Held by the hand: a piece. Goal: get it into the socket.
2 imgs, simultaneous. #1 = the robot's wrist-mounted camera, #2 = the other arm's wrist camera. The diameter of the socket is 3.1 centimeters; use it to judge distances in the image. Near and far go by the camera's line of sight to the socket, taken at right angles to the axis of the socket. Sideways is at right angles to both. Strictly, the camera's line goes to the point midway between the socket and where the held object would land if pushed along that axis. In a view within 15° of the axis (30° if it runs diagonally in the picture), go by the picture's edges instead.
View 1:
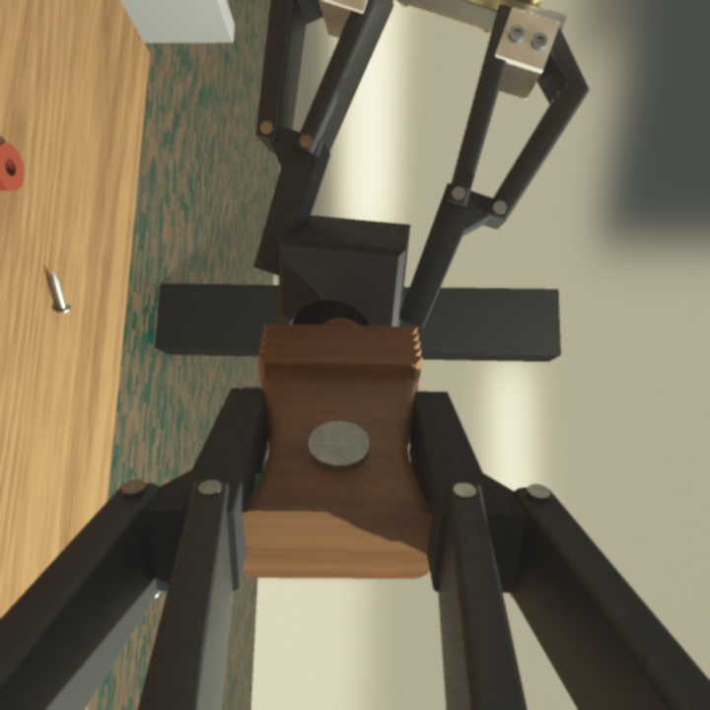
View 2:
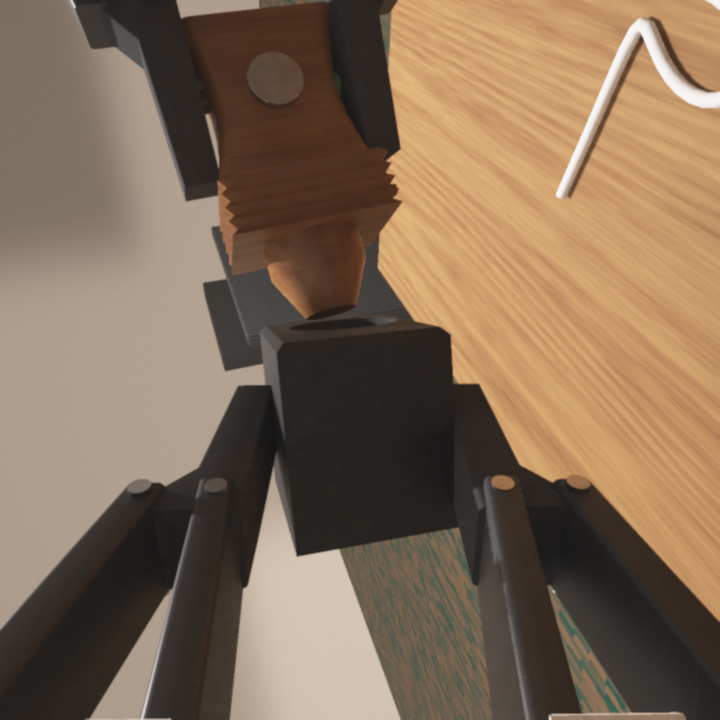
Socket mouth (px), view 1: (330, 343)
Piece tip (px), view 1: (340, 335)
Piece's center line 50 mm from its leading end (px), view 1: (338, 442)
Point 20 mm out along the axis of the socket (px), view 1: (320, 365)
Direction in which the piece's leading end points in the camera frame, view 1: [-0.01, -0.60, 0.80]
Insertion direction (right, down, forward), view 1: [0.12, -0.36, 0.92]
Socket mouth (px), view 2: (342, 323)
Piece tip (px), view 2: (331, 312)
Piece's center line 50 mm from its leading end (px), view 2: (283, 144)
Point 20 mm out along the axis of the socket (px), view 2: (337, 253)
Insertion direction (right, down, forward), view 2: [0.08, 0.99, 0.14]
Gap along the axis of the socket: 0.0038 m
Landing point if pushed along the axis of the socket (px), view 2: (332, 326)
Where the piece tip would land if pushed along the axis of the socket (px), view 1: (342, 331)
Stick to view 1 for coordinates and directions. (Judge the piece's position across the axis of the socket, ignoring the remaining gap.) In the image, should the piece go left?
Yes
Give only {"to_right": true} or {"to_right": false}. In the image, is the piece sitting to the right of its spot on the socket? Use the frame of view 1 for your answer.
{"to_right": true}
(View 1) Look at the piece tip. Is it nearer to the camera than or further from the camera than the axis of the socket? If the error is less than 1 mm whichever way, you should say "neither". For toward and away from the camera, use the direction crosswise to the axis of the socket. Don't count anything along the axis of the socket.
Nearer
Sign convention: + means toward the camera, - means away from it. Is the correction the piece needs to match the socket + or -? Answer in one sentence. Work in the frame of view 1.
The correction is -.
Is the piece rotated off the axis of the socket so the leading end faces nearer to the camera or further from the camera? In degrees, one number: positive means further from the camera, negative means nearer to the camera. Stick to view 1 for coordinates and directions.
-11
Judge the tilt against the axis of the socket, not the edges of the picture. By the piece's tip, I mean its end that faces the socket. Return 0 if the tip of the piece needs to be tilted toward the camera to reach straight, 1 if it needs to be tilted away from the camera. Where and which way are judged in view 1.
1
